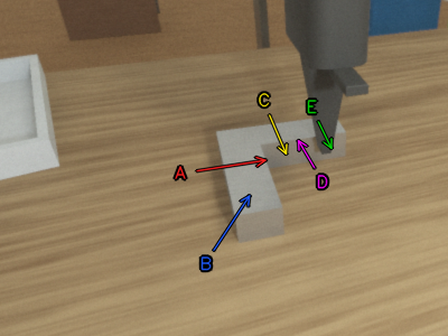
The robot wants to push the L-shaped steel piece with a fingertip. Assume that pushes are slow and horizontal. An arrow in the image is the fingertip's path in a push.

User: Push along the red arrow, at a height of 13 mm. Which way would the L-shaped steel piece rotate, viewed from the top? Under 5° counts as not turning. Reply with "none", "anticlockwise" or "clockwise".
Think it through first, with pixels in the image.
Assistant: The push goes from [196, 170] to [265, 160].
In the image, it goes mostly right.
The center of mass is at [269, 162].
The push's line passes through the center of mass.
Pushing right, through the center of mass, slides it with almost no turn.
Answer: none
